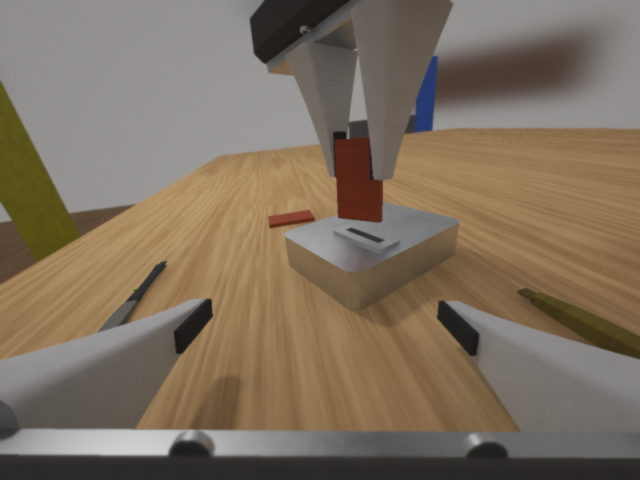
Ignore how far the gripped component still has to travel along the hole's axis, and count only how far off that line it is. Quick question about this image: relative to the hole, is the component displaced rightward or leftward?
It's displaced leftward.

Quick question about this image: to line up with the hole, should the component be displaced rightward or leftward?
It should be displaced rightward.

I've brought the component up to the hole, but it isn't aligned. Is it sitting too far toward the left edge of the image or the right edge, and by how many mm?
The left edge, 2.2 mm

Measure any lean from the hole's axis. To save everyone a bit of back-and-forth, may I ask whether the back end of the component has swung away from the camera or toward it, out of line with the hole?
Away
